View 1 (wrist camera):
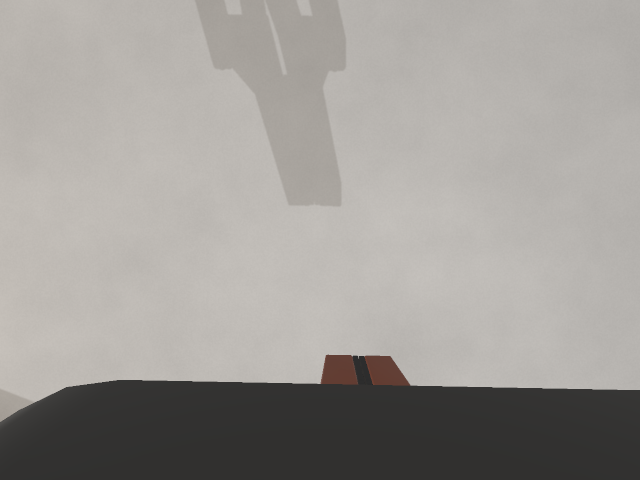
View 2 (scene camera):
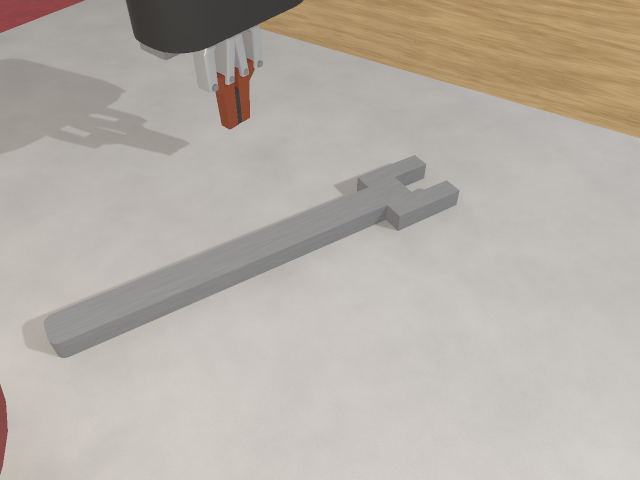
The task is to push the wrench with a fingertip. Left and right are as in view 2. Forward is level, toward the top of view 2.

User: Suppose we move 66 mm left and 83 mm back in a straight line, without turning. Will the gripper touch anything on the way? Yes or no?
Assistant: No
